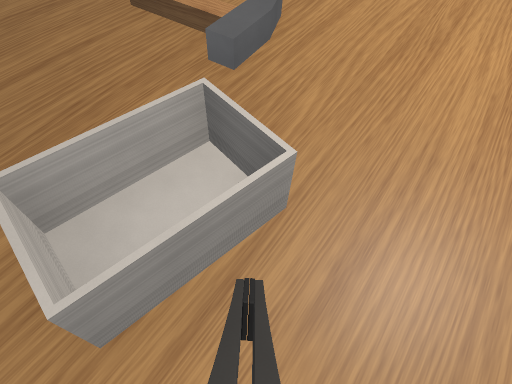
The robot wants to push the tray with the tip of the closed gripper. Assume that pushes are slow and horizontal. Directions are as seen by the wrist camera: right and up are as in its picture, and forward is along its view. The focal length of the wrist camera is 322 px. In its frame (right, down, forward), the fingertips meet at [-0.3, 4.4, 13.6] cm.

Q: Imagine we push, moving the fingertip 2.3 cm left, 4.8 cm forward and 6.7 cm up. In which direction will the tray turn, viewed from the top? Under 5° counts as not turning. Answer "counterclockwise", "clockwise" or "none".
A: counterclockwise

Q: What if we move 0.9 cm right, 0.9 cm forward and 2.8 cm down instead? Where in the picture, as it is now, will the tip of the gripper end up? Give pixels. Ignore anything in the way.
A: [268, 349]
